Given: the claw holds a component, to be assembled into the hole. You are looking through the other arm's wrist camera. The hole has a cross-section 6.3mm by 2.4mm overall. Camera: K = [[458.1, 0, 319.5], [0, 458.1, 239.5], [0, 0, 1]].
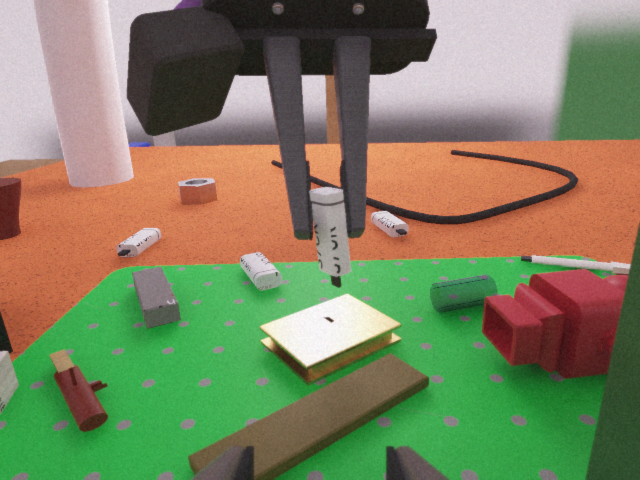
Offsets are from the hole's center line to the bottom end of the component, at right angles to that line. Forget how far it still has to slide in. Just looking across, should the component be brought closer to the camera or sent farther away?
farther away
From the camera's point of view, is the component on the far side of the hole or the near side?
The near side
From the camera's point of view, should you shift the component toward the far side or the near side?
The far side
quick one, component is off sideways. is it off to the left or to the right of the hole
to the right
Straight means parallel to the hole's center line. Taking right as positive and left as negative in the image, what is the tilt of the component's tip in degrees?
4.6°
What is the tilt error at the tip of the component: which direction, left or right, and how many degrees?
Right, 4.6°
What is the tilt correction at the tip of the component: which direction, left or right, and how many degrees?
Left, 4.6°
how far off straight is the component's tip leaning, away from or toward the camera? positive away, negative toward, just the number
-2.6°
